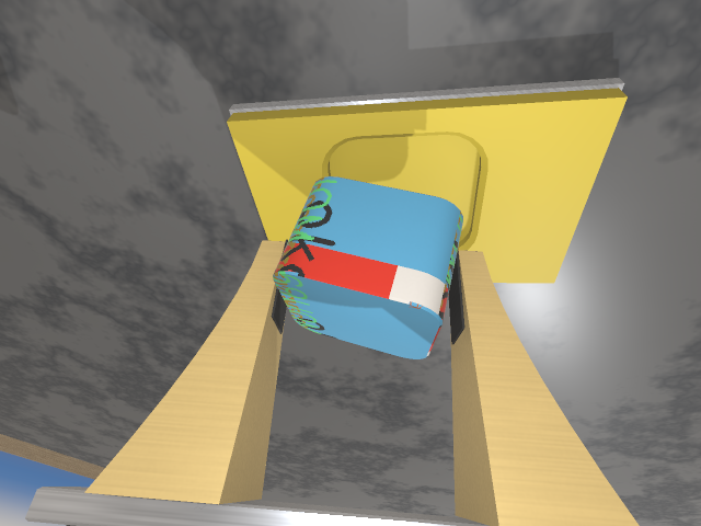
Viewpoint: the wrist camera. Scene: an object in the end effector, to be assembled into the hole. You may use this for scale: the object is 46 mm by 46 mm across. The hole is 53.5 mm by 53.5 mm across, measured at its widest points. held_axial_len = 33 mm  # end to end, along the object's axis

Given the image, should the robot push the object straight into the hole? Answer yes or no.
No. Swing the object's back end 11 degrees right and 16 degrees to the near side, pivoting on its leading end. Twist it 6 degrees counterclockwise, as seen from its back end. Shift the object 5.9 mm right and 4.8 mm to the far side. Then guide it straight in.
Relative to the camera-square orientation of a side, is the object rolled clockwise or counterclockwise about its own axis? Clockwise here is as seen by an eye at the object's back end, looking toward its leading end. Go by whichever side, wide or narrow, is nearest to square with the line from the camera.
Counterclockwise
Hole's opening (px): (402, 206)
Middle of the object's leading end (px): (384, 231)
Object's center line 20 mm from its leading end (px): (368, 283)
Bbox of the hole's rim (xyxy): [321, 135, 487, 257]
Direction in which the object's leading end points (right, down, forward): [0.29, -0.84, 0.45]
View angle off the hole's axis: 37 degrees
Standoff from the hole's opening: 20.6 mm
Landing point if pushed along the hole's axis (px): (387, 195)
